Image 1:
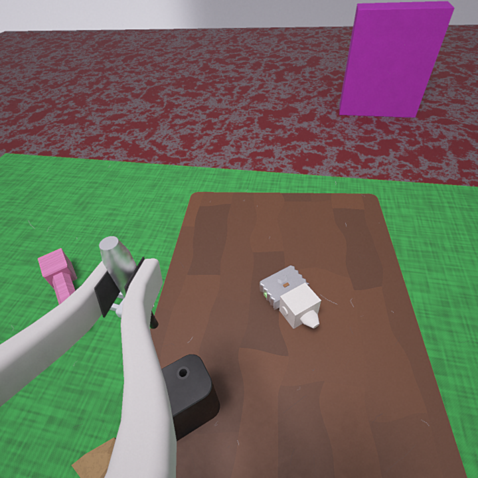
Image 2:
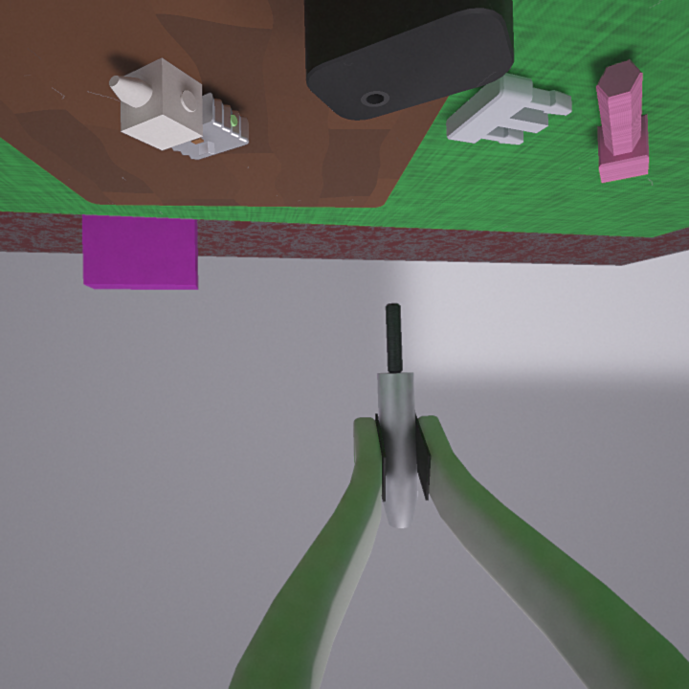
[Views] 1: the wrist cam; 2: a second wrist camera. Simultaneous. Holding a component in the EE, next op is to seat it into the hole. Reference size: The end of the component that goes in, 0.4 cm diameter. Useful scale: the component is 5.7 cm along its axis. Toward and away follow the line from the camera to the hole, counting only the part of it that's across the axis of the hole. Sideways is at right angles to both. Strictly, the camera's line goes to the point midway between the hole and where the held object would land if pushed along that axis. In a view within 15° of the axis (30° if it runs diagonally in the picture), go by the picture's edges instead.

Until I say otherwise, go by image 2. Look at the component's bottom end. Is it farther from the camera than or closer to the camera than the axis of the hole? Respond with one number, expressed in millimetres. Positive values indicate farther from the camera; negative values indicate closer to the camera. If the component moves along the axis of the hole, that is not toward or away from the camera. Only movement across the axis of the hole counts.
+2.8

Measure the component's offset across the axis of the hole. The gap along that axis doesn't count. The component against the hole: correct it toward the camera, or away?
toward the camera

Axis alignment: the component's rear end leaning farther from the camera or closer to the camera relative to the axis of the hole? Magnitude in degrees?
Farther, 0.1 degrees
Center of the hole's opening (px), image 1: (183, 372)
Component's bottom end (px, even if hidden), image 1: (154, 325)
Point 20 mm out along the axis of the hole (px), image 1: (175, 358)
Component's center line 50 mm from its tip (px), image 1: (115, 256)
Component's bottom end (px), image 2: (392, 303)
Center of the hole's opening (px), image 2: (375, 98)
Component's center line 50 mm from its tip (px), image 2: (399, 497)
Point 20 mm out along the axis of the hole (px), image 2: (377, 176)
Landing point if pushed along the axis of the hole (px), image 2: (387, 104)
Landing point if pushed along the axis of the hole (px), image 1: (177, 368)
